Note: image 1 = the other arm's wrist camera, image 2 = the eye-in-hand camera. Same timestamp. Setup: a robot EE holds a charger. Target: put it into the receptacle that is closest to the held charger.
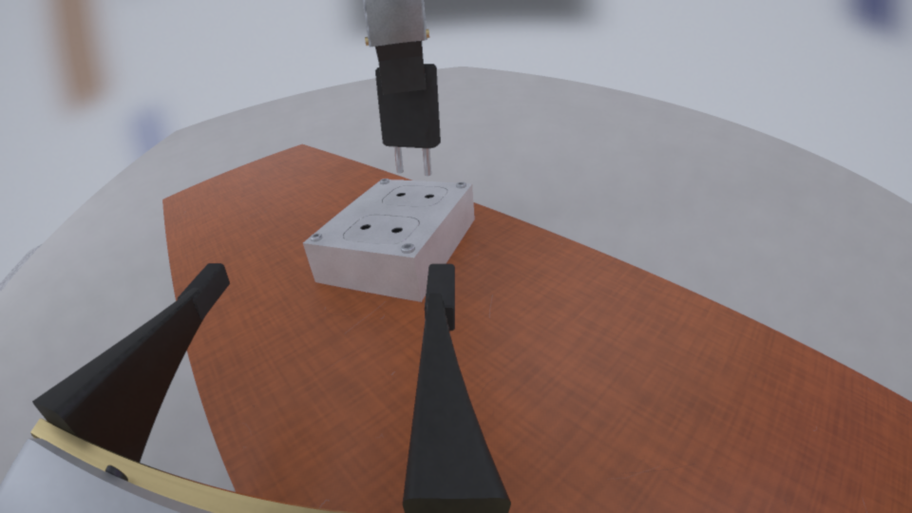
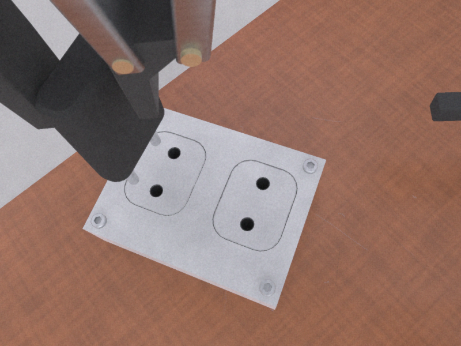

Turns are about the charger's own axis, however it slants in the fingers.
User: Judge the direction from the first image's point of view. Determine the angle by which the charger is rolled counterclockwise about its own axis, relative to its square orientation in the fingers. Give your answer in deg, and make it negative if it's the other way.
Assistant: -28

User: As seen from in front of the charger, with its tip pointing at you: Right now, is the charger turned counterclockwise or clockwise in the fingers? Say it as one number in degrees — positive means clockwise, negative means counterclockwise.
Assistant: -28

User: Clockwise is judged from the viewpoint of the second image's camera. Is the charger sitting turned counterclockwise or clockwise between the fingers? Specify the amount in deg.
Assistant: 28 deg clockwise

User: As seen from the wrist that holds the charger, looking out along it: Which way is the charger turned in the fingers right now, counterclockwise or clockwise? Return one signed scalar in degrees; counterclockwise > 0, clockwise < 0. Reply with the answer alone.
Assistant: -28
